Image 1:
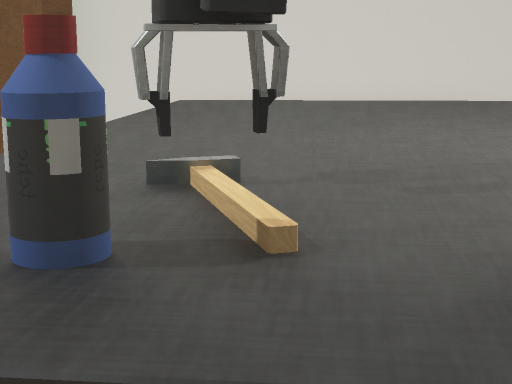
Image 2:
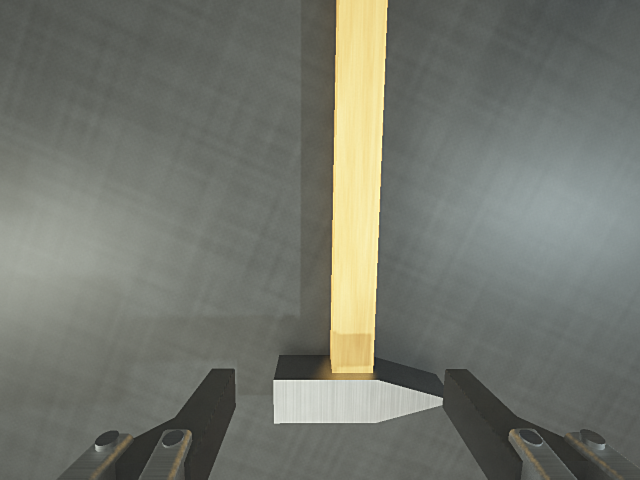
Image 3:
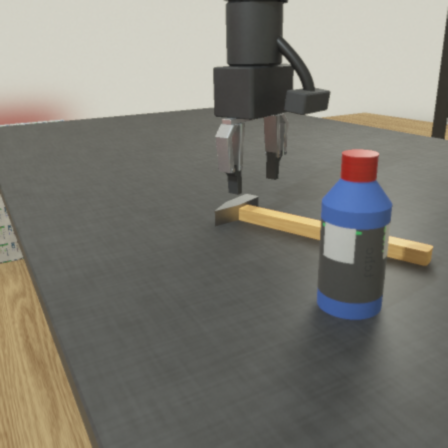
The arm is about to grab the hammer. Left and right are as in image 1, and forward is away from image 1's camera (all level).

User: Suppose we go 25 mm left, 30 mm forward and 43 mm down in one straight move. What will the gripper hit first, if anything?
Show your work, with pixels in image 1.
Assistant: Path of the gripper's tip: (212, 133) to (187, 177)
Height above the table: 45 mm to 2 mm
After 33 mm, a finger hits the hammer at (155, 160).
Answer: The hammer
